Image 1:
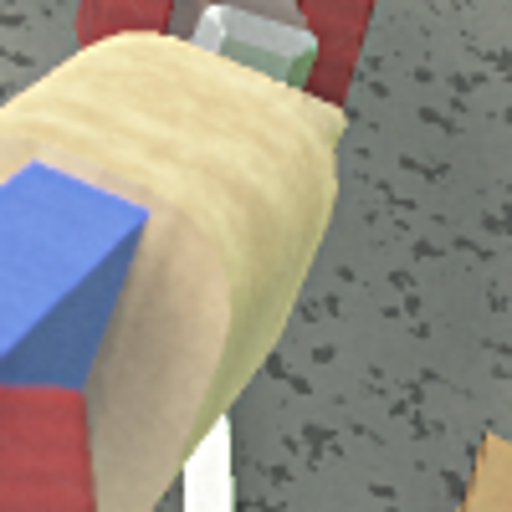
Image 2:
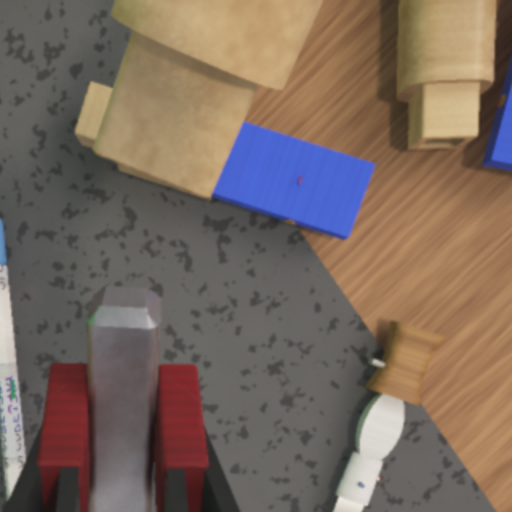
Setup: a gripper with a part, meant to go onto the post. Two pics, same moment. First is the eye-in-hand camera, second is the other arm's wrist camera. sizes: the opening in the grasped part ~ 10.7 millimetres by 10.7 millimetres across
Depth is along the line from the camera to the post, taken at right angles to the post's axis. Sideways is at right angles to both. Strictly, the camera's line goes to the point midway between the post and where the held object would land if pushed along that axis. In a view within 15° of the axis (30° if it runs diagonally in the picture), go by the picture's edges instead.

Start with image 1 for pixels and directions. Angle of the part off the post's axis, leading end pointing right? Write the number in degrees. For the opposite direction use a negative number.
18
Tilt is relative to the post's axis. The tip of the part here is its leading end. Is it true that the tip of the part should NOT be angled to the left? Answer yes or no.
no
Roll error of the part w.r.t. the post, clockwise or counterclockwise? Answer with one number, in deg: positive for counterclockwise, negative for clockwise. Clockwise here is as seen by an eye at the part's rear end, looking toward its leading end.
0
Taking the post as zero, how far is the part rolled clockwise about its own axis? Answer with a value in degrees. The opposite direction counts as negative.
0
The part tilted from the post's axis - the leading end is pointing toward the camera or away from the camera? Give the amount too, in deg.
away, 9 degrees
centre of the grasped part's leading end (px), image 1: (217, 164)
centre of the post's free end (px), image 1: (245, 81)
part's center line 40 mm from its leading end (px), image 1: (46, 331)
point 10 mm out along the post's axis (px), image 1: (258, 115)
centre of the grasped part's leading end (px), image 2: (153, 161)
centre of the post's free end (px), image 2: (125, 296)
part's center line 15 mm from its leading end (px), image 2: (200, 40)
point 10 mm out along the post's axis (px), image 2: (126, 228)
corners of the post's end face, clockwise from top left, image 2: (104, 284), (150, 287), (146, 309), (98, 306)
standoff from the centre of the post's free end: 18 mm
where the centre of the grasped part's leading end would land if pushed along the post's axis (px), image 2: (149, 289)
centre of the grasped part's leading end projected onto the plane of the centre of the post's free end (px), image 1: (196, 99)
